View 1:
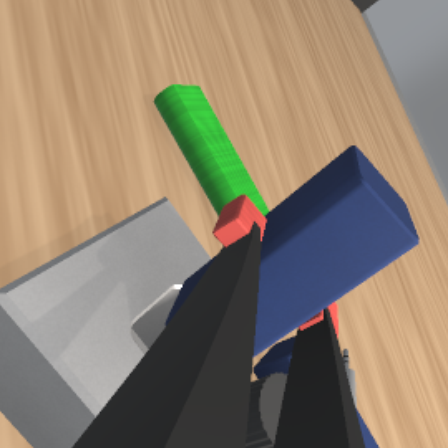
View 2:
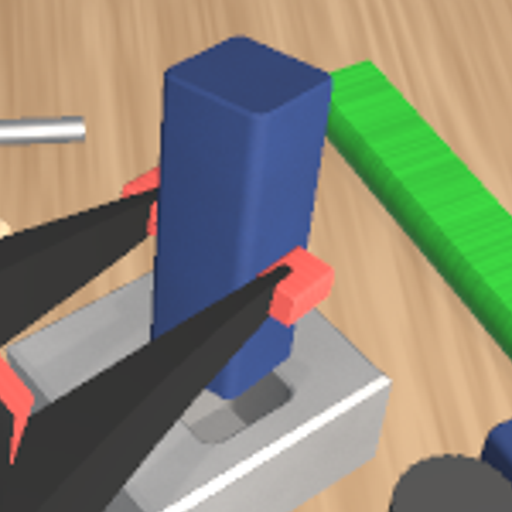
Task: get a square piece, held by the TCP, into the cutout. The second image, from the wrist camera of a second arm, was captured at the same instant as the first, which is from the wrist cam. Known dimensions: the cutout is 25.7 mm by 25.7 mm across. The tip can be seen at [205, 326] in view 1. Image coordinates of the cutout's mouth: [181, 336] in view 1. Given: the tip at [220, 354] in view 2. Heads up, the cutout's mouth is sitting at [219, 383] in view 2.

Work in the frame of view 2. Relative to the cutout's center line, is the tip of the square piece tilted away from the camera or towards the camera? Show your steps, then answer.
If it were straight, the square piece would be seen about 39° from end-on
It's seen about 51° from end-on
Its back end leans 51 - 39 = 12° away from the camera, so its tip points towards the camera
Final answer: towards

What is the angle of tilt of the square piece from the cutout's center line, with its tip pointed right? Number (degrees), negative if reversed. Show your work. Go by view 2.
Tip at [220, 354]
50 mm back along its center line: [241, 155]
If it were straight, that would be at [226, 186]
The difference has a component of 13.5 px right
At about 5.18 px/mm, that's 13.5 / 5.18 = 2.6 mm
Its back end leans asin(2.6 / 50) = 3° that way, so its tip points left
Final answer: -3

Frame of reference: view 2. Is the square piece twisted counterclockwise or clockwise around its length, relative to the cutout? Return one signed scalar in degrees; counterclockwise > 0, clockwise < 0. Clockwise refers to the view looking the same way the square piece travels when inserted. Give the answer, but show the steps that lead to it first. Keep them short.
Across its tip, its midline runs from [181, 332] to [260, 377]
Matched to the cutout, that would run from [190, 327] to [252, 382]
So it's rolled about 14° counterclockwise
Final answer: 14
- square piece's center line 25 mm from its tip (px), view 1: [265, 280]
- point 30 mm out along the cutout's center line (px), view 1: [252, 302]
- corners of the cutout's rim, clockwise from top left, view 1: [128, 328], [179, 283], [225, 343], [183, 397]
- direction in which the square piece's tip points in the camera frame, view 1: [-0.76, 0.58, 0.30]
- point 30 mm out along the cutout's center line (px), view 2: [222, 295]
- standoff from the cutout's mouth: 10.8 mm
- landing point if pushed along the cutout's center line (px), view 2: [219, 384]
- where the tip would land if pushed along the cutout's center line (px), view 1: [181, 337]
